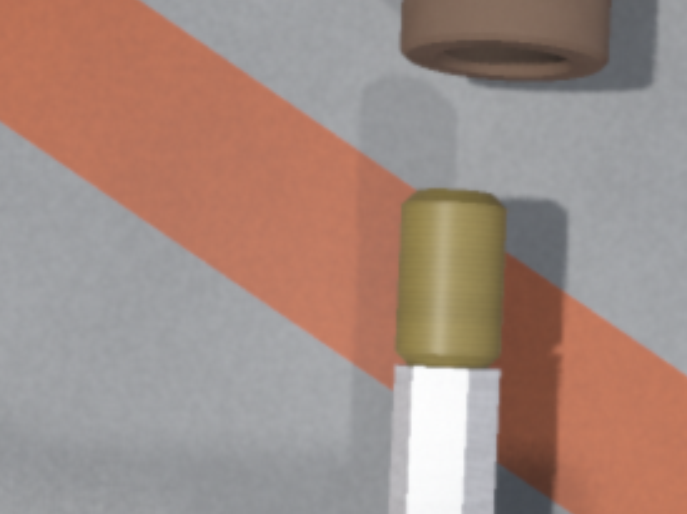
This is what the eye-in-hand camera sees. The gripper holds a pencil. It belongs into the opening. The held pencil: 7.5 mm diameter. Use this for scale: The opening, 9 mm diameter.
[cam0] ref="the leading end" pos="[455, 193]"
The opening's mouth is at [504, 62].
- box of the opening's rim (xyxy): [442, 48, 566, 74]
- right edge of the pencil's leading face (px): [493, 195]
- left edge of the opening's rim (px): [442, 58]
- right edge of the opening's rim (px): [566, 66]
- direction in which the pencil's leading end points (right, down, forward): [0.05, -1.00, -0.01]
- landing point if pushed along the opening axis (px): [461, 56]
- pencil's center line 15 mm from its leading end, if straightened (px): [446, 403]
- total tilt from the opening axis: 0 degrees
